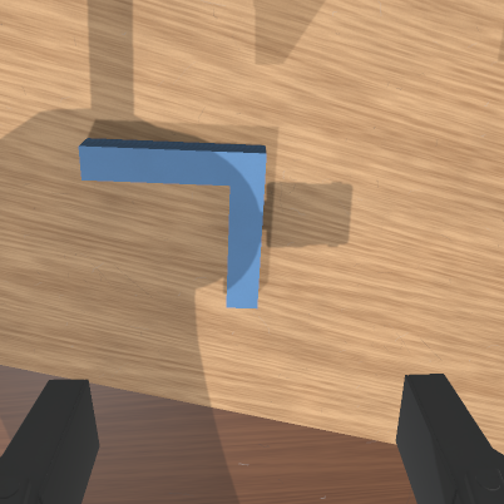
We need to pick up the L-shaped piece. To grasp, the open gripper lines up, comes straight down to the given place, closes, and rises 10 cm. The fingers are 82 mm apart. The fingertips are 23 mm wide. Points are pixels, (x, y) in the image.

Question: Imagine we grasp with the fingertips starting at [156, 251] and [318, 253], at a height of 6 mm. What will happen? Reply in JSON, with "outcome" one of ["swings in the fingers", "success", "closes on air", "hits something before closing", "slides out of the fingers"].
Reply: {"outcome": "success"}
